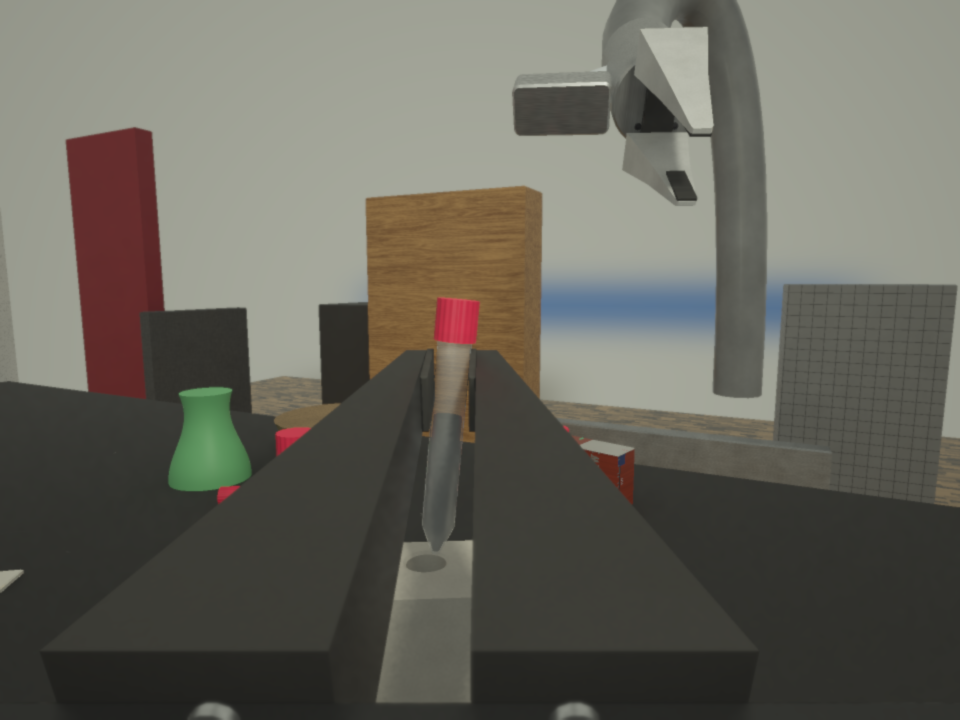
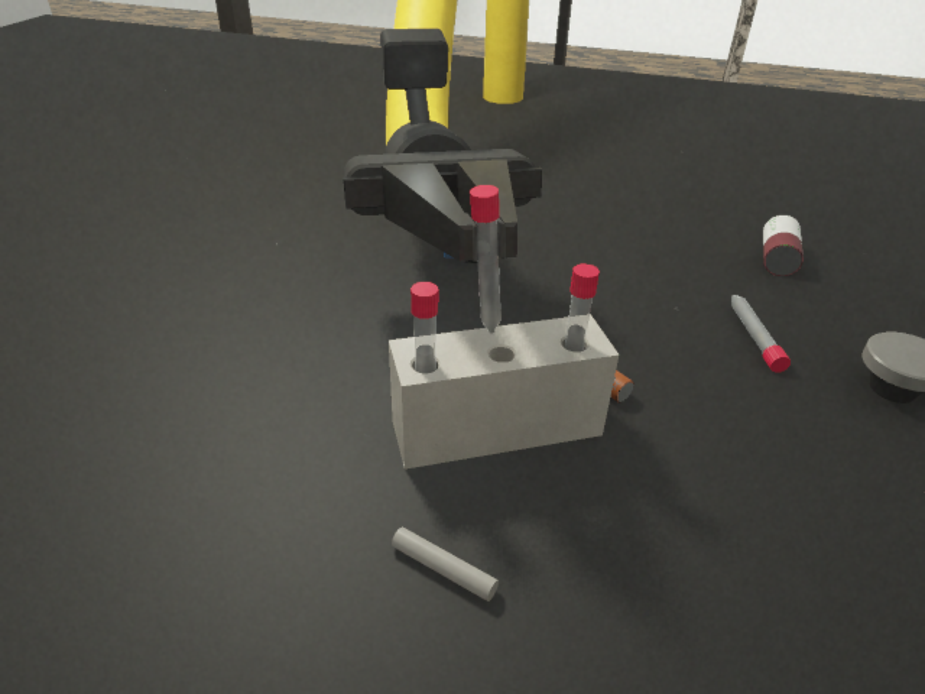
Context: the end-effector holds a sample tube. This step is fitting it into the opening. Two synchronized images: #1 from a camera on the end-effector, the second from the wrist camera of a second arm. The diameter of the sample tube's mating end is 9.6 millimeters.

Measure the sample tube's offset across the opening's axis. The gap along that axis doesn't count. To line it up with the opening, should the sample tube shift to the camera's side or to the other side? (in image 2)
the camera's side

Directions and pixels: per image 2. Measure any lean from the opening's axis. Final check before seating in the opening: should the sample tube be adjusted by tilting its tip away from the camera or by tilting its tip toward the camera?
It should be adjusted by tilting its tip 2° toward the camera.

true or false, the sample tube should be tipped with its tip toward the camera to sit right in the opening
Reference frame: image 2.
true

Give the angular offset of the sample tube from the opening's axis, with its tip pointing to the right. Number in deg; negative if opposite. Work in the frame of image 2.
+5

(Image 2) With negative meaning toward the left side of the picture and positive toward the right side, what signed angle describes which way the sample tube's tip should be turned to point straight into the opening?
-5°

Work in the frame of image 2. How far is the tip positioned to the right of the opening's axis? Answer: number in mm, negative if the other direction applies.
-5.5

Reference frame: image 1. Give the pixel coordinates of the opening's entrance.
(426, 560)

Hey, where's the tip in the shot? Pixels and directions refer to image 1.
(435, 552)

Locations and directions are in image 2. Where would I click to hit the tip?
(491, 333)

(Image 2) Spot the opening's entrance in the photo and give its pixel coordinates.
(501, 353)

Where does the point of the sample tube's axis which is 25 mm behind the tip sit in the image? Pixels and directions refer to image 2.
(489, 290)

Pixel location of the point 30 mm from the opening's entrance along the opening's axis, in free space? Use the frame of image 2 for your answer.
(505, 301)

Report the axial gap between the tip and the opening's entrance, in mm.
6.5

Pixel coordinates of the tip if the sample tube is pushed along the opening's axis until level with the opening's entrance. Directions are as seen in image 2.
(491, 344)

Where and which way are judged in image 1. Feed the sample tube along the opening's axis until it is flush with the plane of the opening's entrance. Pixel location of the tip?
(435, 573)

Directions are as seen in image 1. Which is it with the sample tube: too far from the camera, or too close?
Too close to the camera, 8.2 mm.

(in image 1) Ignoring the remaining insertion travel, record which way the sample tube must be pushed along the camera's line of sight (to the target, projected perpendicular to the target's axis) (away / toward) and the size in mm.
Away, 8.2 mm

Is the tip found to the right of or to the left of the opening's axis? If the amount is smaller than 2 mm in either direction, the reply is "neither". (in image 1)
right

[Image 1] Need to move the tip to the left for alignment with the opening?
yes
